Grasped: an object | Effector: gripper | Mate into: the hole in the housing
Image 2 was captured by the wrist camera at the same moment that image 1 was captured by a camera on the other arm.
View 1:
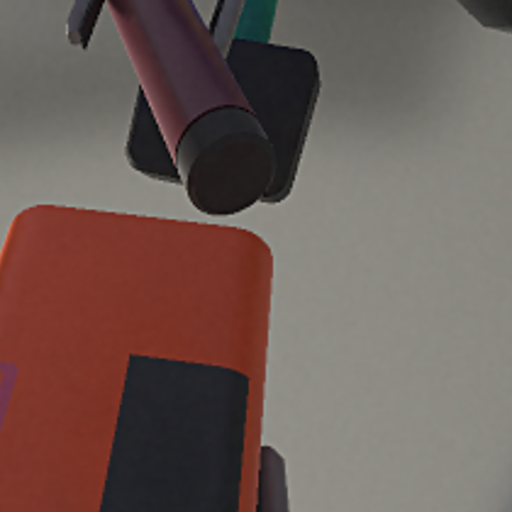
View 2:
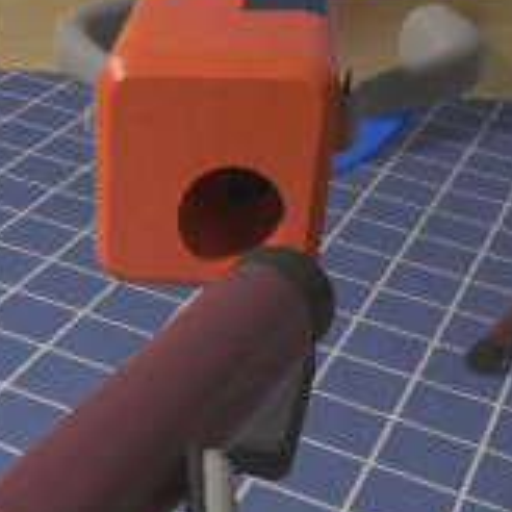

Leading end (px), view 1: (233, 179)
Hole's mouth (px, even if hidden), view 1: (163, 286)
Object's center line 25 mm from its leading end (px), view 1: (192, 95)
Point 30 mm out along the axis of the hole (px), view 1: (186, 158)
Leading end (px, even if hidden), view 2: (281, 297)
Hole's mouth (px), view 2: (230, 219)
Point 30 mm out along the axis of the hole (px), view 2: (217, 312)
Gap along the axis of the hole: 29.1 mm
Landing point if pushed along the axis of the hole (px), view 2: (286, 207)
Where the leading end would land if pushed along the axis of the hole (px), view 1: (218, 305)
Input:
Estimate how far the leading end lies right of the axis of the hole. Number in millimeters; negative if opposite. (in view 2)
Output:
7.8
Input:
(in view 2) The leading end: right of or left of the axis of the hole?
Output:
Right
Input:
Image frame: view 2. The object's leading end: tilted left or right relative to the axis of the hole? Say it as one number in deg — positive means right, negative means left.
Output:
20
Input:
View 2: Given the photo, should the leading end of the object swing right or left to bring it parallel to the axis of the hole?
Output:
Left
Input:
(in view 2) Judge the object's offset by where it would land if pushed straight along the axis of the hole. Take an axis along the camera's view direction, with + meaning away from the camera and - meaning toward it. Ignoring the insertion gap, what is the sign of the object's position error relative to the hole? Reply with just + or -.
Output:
-
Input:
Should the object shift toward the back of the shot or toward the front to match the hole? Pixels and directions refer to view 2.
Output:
Toward the back
